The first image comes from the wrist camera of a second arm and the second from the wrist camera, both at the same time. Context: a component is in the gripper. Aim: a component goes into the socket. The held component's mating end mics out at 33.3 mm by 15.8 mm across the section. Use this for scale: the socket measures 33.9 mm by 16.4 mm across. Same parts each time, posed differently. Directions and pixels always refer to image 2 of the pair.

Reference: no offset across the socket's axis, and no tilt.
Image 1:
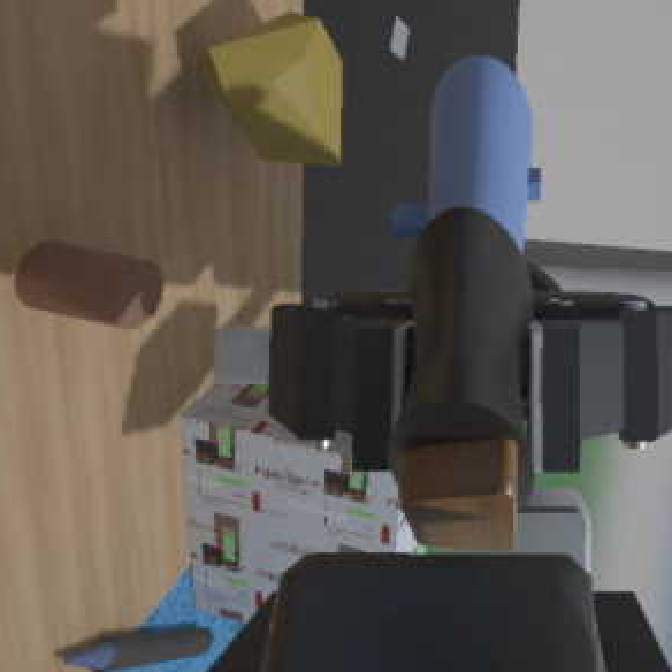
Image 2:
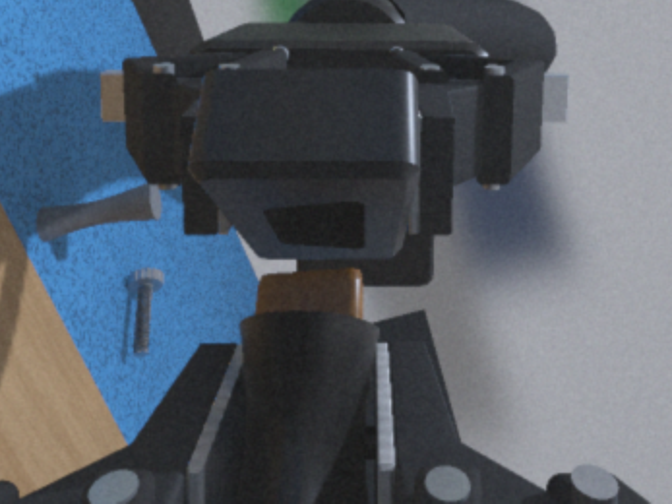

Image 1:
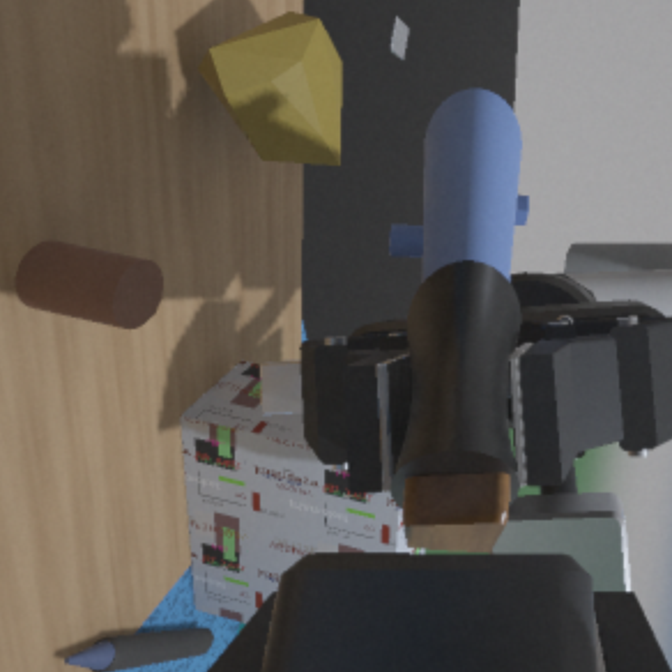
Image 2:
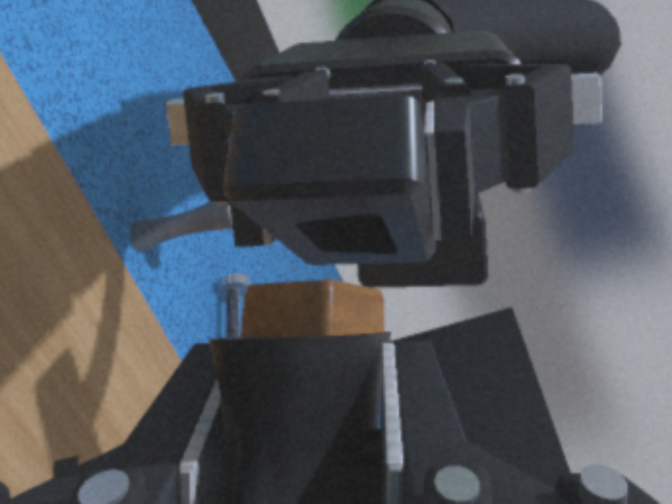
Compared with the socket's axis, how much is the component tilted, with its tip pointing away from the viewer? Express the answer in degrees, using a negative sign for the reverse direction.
-5
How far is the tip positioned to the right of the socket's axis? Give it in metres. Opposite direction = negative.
-0.005
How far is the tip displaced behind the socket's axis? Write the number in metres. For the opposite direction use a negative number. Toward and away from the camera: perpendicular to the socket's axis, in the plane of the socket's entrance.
-0.014

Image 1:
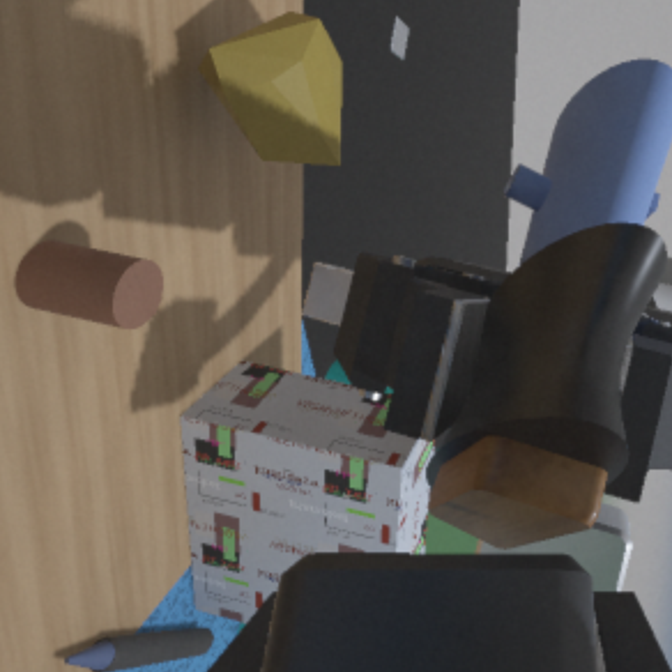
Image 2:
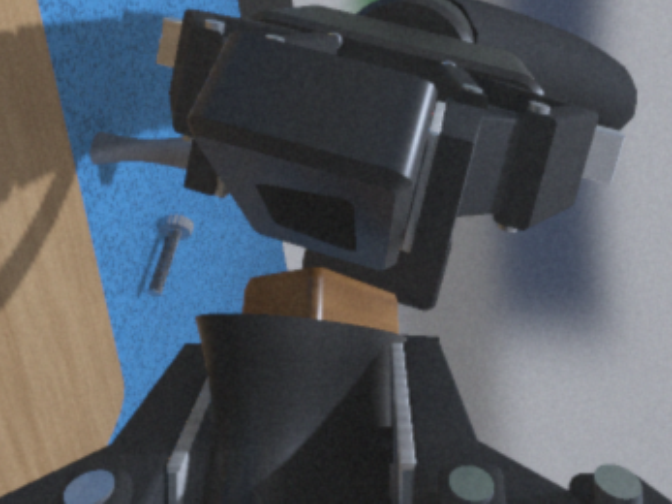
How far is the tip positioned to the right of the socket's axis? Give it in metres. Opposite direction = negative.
+0.006
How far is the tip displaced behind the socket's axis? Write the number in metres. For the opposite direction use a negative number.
+0.003

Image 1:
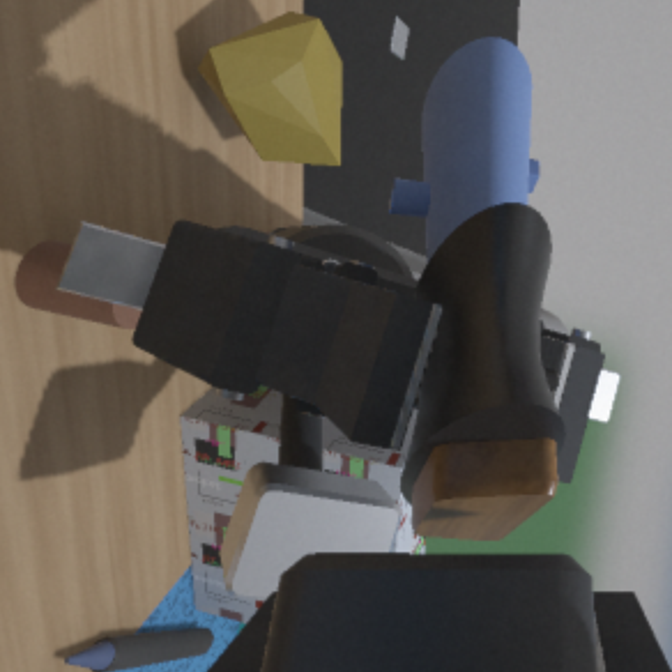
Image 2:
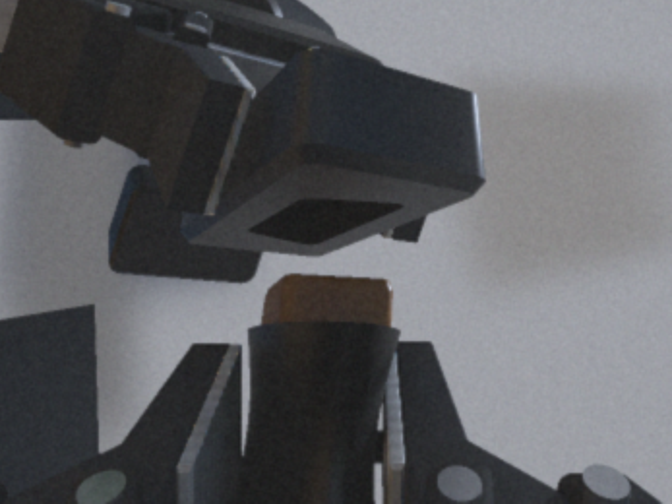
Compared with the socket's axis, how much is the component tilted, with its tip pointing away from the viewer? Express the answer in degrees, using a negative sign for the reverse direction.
-2
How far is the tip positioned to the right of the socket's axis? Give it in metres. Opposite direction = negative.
+0.001
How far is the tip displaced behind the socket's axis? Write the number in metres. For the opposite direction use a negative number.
+0.001

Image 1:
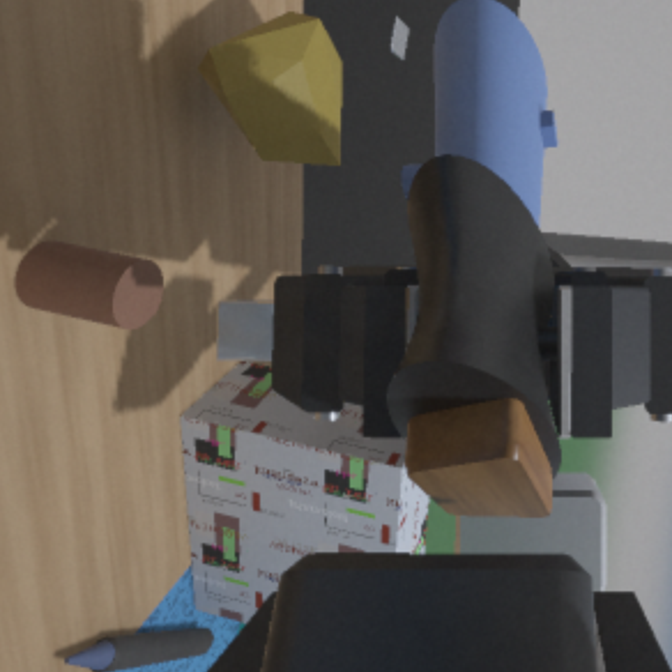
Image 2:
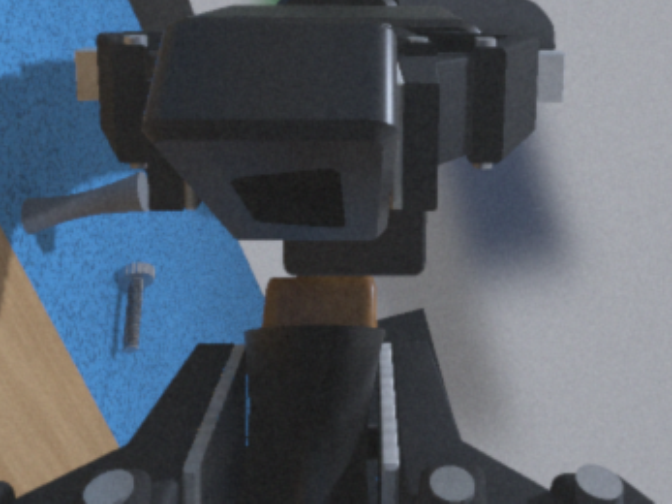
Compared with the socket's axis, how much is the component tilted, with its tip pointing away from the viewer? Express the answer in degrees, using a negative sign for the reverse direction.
-3
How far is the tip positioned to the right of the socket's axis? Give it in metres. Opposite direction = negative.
+0.004
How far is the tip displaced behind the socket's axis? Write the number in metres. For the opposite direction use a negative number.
+0.008

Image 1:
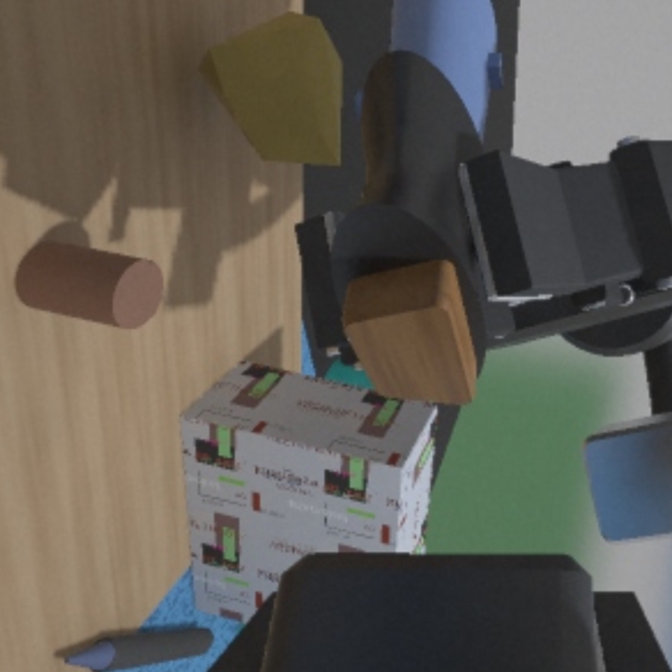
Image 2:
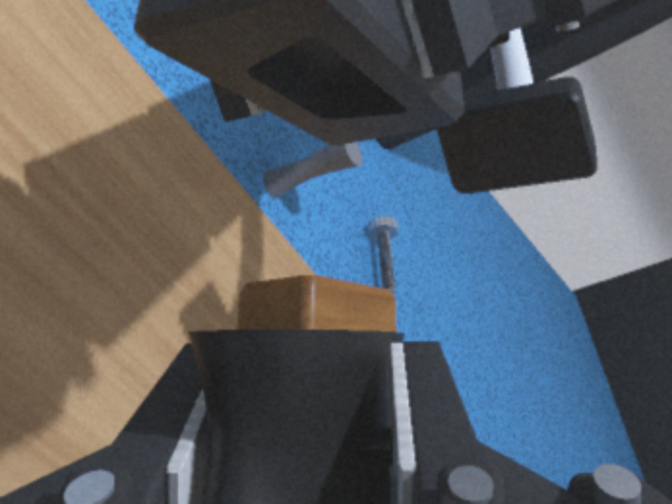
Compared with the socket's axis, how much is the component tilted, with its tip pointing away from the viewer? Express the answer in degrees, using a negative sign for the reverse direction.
0
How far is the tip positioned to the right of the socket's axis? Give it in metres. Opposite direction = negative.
-0.001
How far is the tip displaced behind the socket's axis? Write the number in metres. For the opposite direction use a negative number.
+0.014
